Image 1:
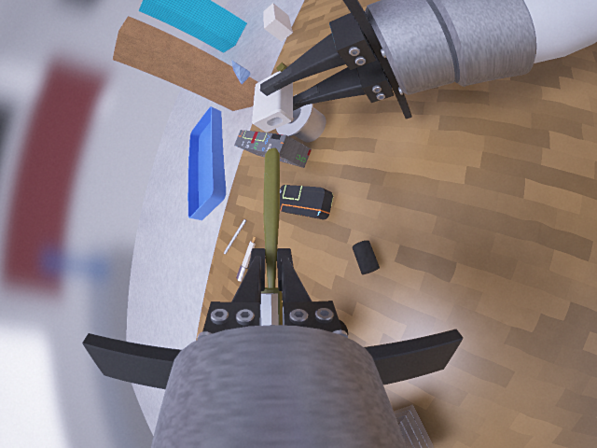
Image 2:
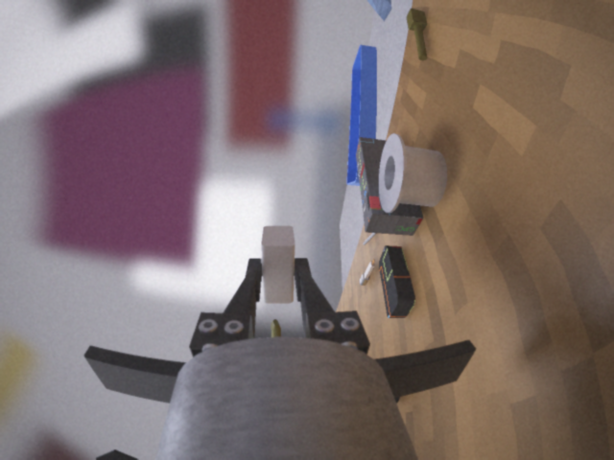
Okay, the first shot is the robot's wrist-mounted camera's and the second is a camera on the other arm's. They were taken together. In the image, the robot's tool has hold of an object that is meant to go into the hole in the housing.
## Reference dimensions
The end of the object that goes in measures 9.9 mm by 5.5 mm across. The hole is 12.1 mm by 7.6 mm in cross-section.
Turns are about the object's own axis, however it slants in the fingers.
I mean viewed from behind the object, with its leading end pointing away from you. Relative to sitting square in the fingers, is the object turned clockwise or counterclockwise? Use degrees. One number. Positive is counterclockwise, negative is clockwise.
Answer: 24

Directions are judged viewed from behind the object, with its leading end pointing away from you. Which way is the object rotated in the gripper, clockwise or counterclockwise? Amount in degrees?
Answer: 24 deg counterclockwise

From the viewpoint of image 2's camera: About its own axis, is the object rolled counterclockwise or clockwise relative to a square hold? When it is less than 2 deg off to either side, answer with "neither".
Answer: Clockwise

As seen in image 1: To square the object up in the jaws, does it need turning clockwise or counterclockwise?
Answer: Clockwise
